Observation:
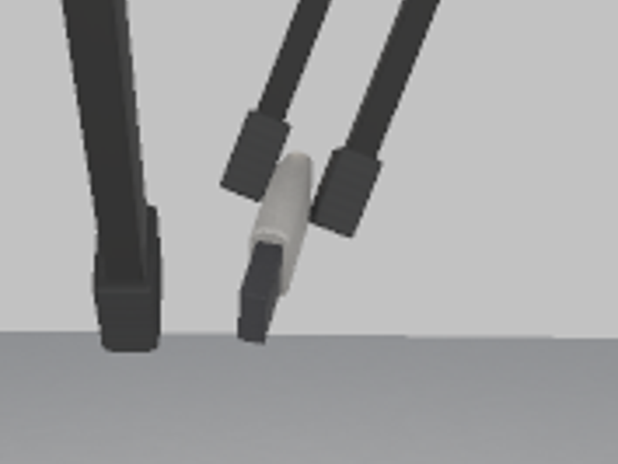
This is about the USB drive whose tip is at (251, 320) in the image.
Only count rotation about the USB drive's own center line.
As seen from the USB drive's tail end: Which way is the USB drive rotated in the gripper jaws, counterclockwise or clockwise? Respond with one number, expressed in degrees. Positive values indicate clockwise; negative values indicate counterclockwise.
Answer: 15.4

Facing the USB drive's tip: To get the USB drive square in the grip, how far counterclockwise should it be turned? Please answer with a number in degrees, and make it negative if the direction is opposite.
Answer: -15.4
